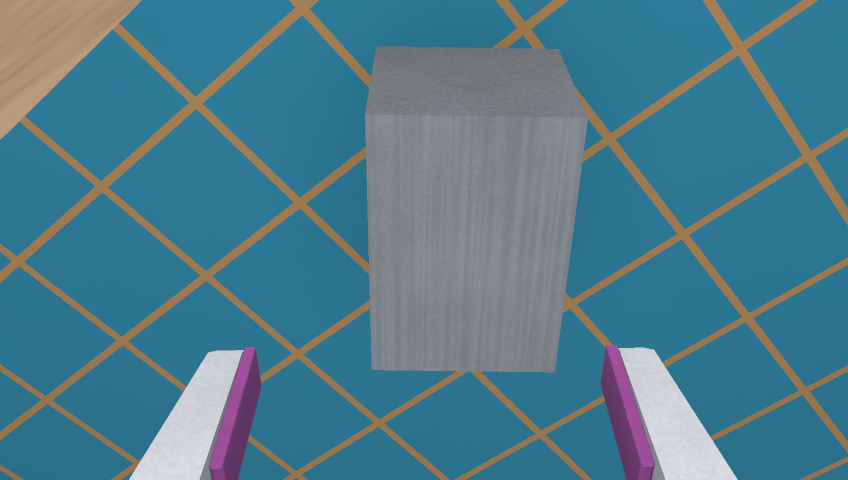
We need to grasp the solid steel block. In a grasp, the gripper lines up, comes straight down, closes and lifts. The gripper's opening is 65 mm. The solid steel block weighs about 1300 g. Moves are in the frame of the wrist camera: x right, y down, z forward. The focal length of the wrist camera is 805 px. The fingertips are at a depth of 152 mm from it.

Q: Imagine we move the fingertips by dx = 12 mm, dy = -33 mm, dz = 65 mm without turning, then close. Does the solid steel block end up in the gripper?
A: Yes
